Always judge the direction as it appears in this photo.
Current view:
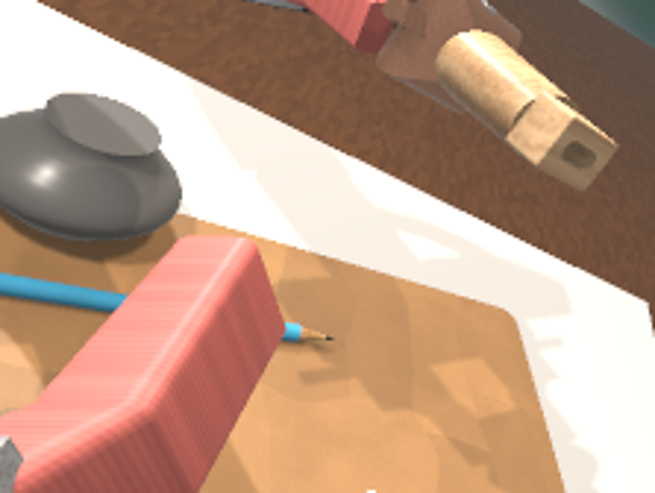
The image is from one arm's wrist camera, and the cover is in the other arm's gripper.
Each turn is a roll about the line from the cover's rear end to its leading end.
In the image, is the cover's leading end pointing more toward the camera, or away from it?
Toward
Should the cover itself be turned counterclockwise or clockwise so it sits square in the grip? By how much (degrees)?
18.0 degrees counterclockwise
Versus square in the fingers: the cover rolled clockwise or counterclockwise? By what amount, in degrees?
18.0 degrees clockwise
